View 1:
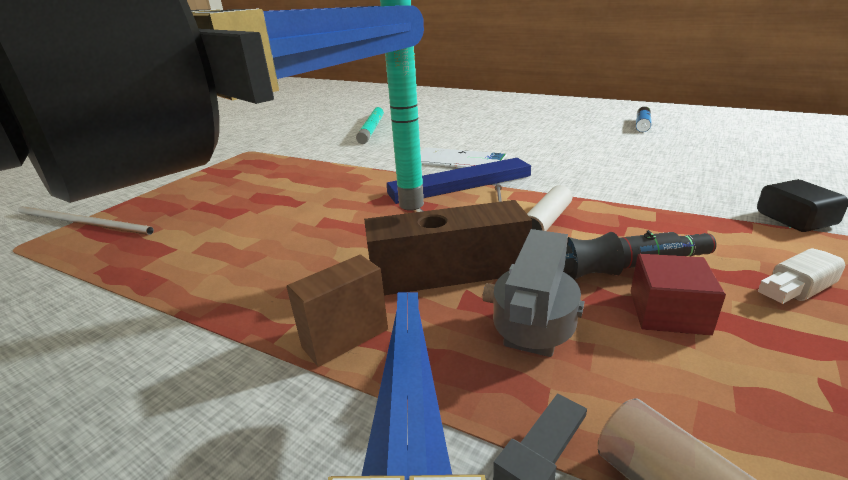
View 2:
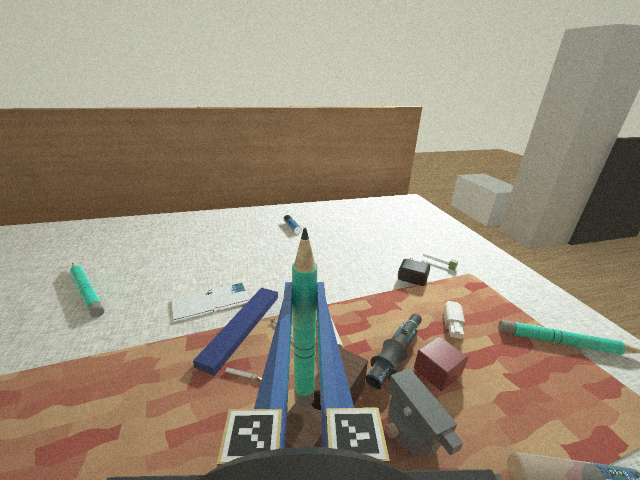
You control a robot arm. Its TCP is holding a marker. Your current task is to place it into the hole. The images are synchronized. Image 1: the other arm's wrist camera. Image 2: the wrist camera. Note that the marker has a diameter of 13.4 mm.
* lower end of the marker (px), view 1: [411, 205]
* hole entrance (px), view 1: [432, 221]
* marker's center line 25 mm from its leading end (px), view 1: [408, 161]
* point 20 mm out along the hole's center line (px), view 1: [430, 186]
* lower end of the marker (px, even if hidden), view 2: [304, 398]
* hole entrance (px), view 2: [320, 399]
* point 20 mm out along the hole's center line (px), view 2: [321, 380]
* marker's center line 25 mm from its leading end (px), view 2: [304, 374]
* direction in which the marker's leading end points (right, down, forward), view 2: [-0.02, 0.87, 0.49]
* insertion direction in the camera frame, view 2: [-0.02, 0.87, 0.49]
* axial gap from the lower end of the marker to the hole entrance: 7.2 mm
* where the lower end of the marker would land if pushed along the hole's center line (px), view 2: [304, 405]
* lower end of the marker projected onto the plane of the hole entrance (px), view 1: [412, 217]
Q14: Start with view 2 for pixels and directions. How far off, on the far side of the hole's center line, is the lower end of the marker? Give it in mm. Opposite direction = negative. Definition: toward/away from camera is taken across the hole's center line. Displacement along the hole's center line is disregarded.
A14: -4.7
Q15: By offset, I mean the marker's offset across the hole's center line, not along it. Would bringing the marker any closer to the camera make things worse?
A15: Yes
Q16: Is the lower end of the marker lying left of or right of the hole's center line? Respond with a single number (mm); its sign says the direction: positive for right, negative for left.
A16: -11.1
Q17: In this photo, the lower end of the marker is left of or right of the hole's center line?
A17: left
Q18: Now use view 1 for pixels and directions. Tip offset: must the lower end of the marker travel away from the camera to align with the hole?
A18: no
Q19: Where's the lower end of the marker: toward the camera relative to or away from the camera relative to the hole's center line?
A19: away
